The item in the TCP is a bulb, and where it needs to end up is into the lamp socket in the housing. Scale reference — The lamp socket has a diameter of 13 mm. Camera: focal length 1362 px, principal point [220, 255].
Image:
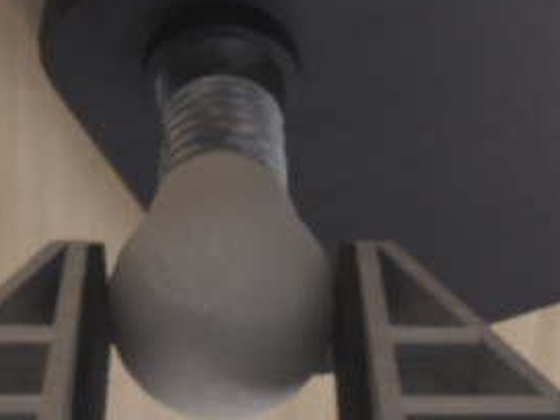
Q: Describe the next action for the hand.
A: It's lined up and straight, so slide it straight in.
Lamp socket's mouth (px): [221, 92]
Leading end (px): [222, 121]
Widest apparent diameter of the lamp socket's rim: 131 px
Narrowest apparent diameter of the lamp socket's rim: 104 px
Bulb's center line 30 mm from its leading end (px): [221, 354]
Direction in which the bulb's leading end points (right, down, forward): [0.00, -0.70, 0.71]
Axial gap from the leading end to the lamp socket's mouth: 4 mm
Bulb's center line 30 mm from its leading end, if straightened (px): [221, 354]
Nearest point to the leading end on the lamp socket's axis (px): [221, 117]
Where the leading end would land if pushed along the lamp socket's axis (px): [222, 95]
